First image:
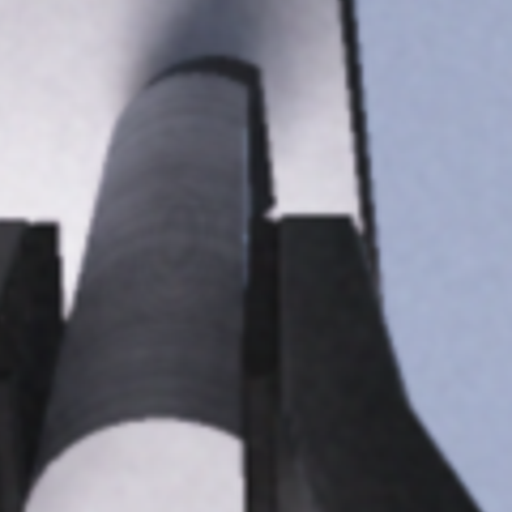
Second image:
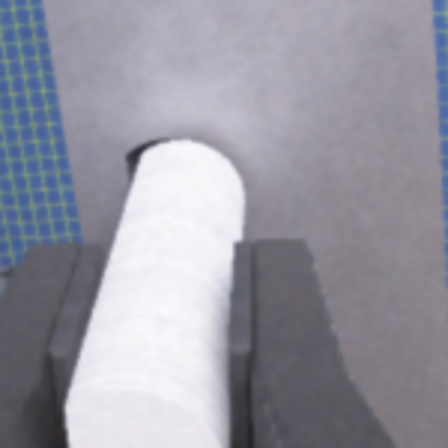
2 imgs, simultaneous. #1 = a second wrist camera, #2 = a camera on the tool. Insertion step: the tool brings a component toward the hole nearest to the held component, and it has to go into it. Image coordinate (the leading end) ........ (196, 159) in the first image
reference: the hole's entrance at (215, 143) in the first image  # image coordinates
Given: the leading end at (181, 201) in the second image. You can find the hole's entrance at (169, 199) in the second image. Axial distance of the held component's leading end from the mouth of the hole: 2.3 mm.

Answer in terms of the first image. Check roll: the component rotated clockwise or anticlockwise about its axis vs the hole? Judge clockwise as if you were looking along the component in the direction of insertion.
Clockwise

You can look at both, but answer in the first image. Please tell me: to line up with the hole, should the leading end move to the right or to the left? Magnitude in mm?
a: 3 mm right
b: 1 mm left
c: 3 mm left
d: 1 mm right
d

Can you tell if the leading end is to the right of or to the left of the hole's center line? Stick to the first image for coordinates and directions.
Left

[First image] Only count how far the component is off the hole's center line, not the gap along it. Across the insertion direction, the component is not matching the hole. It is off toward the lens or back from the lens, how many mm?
Back from the lens, 1 mm.

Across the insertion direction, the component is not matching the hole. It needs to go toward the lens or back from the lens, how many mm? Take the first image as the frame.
Toward the lens, 1 mm.

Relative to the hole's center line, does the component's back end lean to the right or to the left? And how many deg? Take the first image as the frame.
0°
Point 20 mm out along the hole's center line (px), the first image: (207, 231)
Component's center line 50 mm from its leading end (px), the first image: (170, 445)
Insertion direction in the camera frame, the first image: [-0.06, -0.53, 0.85]
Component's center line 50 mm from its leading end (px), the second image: (141, 405)
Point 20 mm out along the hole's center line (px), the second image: (156, 262)
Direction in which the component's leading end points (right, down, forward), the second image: [-0.04, -0.53, 0.85]
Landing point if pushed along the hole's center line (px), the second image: (182, 195)
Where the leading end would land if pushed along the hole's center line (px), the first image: (197, 150)

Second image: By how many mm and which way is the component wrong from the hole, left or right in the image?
1 mm right

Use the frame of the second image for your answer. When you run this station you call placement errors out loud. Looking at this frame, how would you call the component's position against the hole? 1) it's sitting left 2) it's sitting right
2

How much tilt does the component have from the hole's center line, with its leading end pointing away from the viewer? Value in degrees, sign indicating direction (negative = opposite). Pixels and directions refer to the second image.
0

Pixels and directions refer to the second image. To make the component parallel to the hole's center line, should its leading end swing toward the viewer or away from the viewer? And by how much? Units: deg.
0°
